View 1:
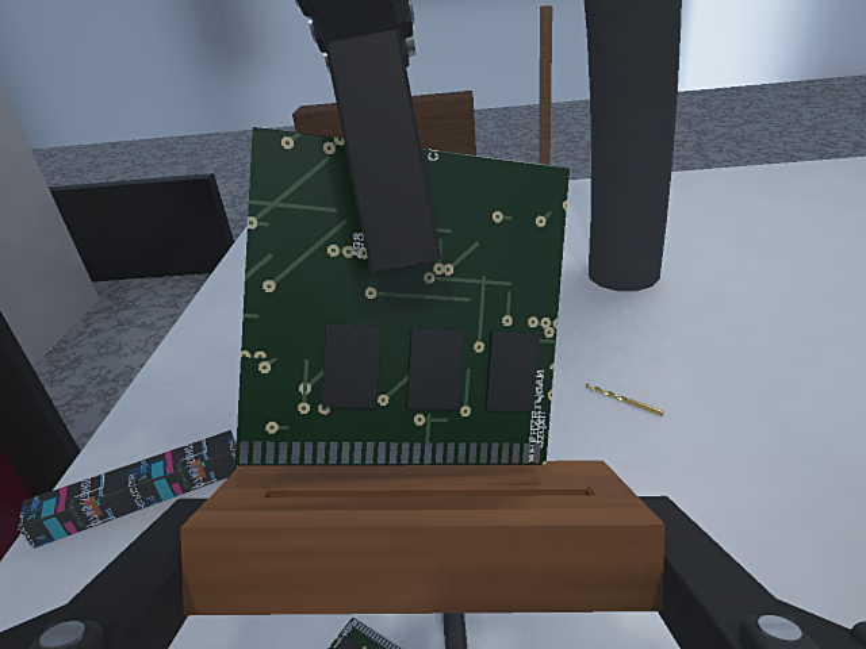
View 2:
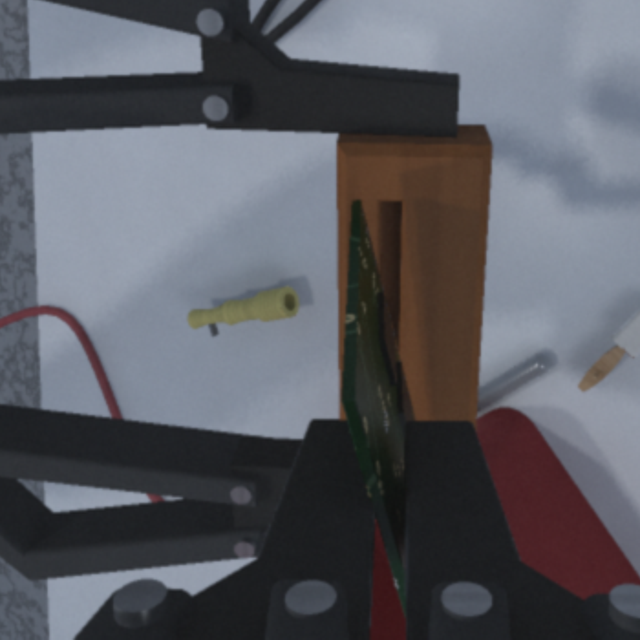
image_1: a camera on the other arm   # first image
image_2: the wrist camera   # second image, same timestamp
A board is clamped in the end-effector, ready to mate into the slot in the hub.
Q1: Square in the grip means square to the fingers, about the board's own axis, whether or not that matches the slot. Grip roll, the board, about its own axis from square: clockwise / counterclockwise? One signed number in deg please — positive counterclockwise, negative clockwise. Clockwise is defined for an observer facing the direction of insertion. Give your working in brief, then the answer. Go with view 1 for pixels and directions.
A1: Across its leading end, its midline runs from [240, 464] to [540, 463]
Square in the fingers, that would run from [246, 454] to [551, 473]
So it's rolled about 13° counterclockwise
Answer: 13
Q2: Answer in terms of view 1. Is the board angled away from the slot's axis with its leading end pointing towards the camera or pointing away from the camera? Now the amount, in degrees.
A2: towards, 2°
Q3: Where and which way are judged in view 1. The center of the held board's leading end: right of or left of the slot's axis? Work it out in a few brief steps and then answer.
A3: Leading end at [399, 464], slot at [427, 490]
Gap along the axis ≈ 4.7 mm
Pushed straight in, it lands at [399, 491]
Its miss has a component of 28.0 px left
Scale that way ≈ 5.85 px/mm
Offset = 28.0 / 5.85 = 4.8 mm
Answer: left
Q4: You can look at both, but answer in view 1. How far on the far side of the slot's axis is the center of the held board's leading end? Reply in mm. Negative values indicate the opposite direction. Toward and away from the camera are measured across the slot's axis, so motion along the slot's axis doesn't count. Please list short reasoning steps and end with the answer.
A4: View 1: leading end at [399, 464], slot at [427, 490]
View 2: leading end at [389, 328], slot at [389, 338]
Let g be the gap along the axis, d the offset away from view 1's camera, and s the offset to the right in view 1
s ≈ -4.8 mm
In view 1 it looks 4.4 mm out along the axis: 0.93 g + 0.36 d + 0.01 s = 4.4
In view 2 it looks -0.2 mm across the axis (right is positive): 1.0 d + 0.03 s = -0.2
Solving: g = 4.8 mm, d = -0.1 mm
Answer: -0.1
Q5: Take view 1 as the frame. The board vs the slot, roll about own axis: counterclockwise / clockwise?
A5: counterclockwise
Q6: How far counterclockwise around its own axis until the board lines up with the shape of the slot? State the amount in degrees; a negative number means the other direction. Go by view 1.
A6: -13
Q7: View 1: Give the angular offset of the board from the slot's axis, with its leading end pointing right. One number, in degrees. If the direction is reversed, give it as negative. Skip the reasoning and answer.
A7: -4
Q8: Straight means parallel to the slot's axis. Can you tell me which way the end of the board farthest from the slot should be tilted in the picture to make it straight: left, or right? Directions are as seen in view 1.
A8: Left
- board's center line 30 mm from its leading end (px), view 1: [411, 288]
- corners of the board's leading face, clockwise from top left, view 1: [240, 463], [539, 462], [542, 465], [239, 466]
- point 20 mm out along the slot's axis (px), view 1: [427, 375]
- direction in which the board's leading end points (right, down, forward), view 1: [-0.07, 1.00, 0.05]
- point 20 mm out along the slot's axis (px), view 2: [388, 399]
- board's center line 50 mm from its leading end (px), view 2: [397, 551]
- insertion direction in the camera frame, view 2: [0.00, -0.35, 0.94]
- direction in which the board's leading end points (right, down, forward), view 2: [-0.04, -0.41, 0.91]
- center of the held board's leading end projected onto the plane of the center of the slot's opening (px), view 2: [389, 316]
